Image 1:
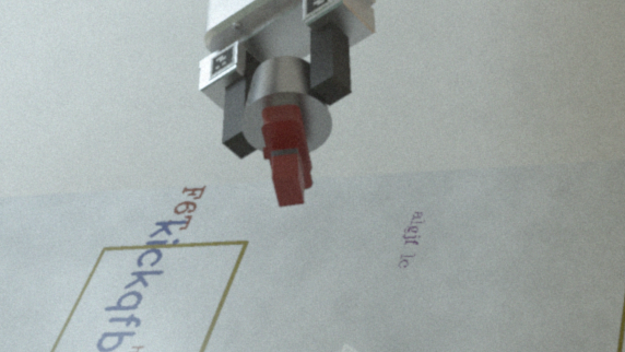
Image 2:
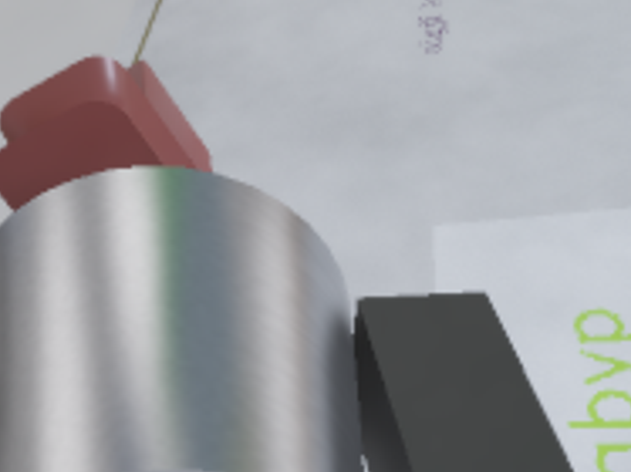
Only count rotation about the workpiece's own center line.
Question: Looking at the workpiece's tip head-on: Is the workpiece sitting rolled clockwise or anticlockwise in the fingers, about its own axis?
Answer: Clockwise
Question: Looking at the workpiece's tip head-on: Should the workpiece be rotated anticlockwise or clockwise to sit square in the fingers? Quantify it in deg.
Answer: 30 deg anticlockwise
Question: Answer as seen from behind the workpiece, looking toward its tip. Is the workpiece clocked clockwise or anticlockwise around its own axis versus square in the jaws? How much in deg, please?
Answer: 30 deg anticlockwise
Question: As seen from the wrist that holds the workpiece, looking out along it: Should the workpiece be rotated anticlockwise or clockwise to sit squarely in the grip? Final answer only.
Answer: Clockwise
